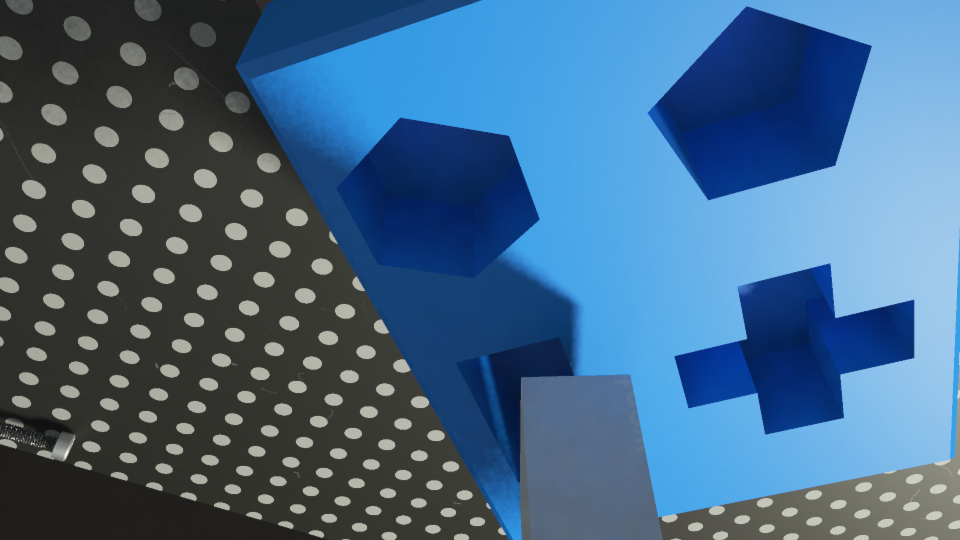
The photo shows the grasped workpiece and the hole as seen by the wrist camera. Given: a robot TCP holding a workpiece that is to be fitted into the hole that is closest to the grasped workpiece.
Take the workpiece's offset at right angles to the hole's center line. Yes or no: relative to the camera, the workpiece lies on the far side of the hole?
No
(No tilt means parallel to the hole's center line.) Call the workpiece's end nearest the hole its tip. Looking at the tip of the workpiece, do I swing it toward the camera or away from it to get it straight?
Away
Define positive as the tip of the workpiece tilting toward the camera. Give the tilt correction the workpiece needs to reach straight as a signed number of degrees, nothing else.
-2
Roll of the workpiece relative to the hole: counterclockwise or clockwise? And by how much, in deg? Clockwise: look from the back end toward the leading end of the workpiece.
Clockwise, 17 degrees
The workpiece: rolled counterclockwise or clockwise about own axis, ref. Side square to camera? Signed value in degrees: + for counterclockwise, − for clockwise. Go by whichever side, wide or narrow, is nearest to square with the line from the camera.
-7
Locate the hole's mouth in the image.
[536, 416]
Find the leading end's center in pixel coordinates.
[570, 441]
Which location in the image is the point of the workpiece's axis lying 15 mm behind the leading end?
[578, 515]
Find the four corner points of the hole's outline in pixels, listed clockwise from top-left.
[455, 362], [559, 337], [608, 463], [518, 482]
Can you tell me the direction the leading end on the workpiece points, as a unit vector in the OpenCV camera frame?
[-0.01, -0.66, 0.75]
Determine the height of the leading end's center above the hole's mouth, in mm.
8.0 mm
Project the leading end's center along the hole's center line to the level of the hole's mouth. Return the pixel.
[566, 406]
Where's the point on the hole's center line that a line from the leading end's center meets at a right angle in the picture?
[539, 450]
